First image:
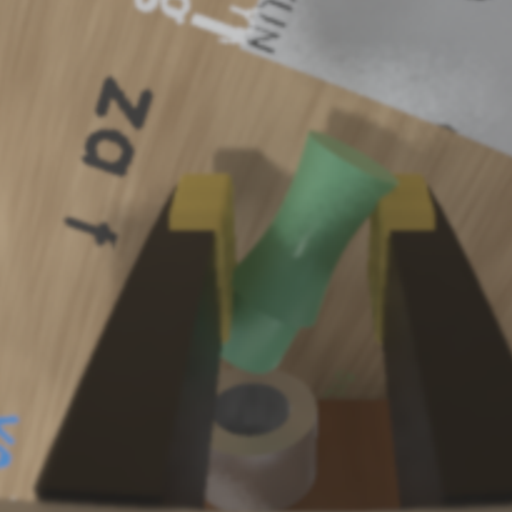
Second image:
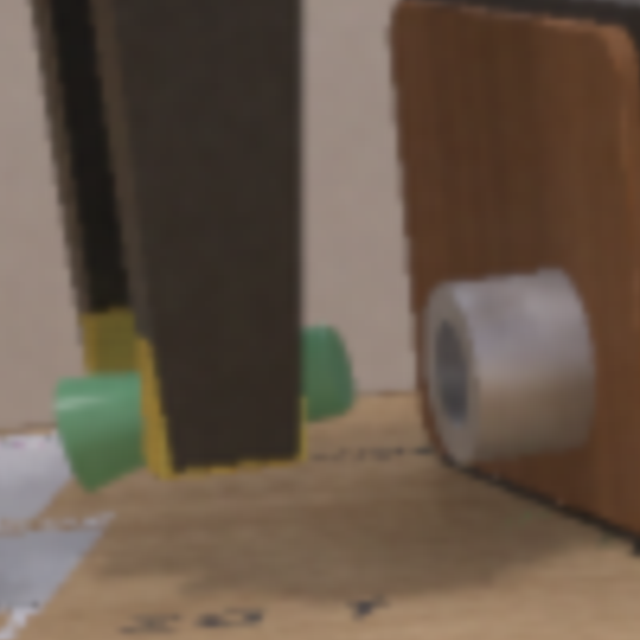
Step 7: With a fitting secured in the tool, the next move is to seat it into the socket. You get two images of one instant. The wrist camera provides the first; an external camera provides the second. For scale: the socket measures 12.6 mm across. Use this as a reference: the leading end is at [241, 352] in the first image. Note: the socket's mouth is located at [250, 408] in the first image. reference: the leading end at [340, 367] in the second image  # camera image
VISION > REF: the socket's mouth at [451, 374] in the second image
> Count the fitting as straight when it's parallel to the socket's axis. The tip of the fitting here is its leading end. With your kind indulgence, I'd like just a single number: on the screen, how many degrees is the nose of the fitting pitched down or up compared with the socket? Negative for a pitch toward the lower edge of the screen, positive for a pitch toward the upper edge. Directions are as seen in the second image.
+7°
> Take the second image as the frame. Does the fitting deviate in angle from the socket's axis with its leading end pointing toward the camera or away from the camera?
toward
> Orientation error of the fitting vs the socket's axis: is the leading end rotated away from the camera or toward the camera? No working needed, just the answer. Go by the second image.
toward
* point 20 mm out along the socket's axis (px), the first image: [245, 306]
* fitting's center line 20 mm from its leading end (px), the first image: [307, 237]
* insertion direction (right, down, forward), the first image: [0.00, 0.87, 0.49]
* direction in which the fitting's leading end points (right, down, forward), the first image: [-0.48, 0.84, 0.25]
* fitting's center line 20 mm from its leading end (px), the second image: [180, 408]
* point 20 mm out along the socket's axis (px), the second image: [287, 394]
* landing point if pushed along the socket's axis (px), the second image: [451, 353]
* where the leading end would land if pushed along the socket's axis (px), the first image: [245, 419]
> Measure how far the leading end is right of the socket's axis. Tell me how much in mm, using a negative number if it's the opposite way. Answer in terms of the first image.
-1
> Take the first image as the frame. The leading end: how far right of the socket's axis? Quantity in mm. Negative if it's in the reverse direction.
-1
